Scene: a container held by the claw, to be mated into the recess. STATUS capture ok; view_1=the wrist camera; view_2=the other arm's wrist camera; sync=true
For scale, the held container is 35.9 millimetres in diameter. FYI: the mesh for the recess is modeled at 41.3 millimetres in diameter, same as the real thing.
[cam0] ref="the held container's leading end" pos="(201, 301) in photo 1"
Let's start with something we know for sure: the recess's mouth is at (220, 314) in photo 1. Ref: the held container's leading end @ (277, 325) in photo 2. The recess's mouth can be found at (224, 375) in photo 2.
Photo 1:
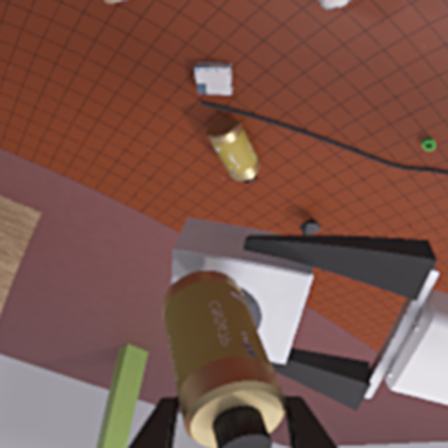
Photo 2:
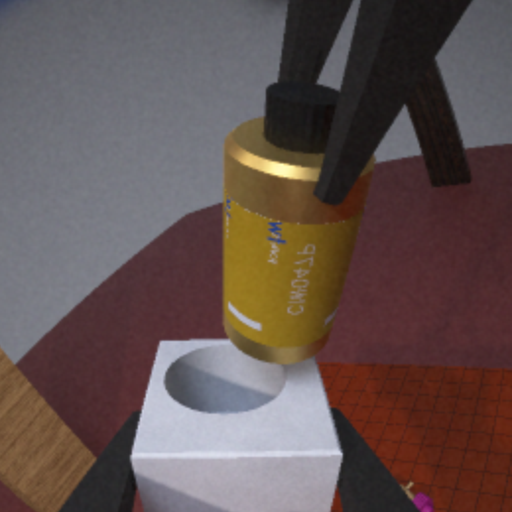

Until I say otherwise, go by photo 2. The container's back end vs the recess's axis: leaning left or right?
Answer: right

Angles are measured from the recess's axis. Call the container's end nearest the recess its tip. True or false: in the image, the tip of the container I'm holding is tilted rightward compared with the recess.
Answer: False

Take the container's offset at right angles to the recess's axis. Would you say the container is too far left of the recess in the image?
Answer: No

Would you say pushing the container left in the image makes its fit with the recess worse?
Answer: No

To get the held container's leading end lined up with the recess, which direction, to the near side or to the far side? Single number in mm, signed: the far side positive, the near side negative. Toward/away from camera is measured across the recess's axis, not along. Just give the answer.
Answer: -9.2

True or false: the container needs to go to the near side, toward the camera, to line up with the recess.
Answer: True

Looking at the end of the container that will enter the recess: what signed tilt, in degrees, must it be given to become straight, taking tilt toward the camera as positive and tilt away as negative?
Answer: 20.2°

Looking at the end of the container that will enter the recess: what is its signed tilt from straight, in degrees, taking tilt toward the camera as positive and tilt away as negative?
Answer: -20.2°
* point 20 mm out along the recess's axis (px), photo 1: (214, 341)
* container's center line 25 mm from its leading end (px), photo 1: (212, 338)
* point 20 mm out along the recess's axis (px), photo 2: (223, 322)
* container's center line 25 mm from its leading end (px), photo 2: (284, 268)
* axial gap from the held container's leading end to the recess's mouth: 14.4 mm
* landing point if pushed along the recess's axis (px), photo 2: (275, 361)
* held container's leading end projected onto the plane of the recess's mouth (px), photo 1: (207, 283)
